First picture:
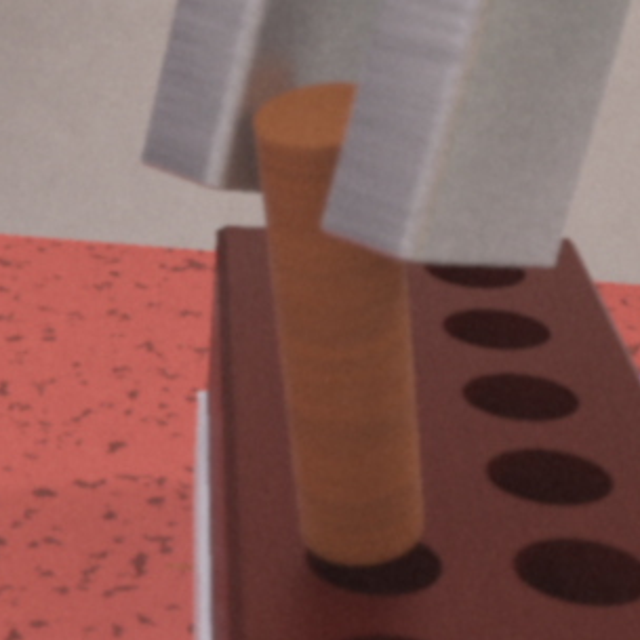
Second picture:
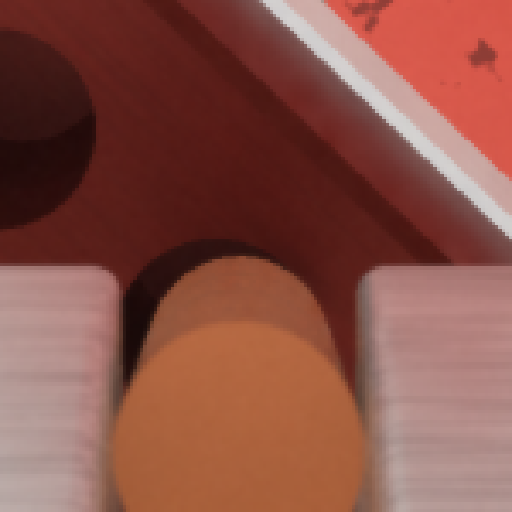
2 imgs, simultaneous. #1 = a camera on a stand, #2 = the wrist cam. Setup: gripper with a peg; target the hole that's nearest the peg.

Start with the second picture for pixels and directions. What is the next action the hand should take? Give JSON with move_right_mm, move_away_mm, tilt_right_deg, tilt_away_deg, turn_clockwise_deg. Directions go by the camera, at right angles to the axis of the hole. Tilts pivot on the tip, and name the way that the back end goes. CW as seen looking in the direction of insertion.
{"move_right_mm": -1.6, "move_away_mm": 0.5, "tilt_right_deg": 0, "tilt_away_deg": 14, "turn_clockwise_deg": 0}
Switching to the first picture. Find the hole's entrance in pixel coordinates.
(373, 561)
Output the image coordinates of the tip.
(361, 525)
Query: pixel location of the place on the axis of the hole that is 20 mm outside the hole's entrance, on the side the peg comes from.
(392, 383)
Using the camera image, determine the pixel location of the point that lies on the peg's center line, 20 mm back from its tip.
(346, 363)
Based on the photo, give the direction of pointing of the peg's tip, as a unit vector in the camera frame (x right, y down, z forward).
[0.17, 0.80, 0.57]
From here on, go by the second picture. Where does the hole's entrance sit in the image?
(215, 338)
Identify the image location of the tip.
(239, 351)
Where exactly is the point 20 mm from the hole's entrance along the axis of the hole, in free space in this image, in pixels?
(212, 451)
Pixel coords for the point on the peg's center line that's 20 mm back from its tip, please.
(239, 386)
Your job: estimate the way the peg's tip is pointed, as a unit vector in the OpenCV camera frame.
[0.00, 0.19, 0.98]
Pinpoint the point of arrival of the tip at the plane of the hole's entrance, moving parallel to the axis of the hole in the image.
(239, 332)
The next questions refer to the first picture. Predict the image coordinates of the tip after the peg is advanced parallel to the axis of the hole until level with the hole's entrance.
(358, 556)
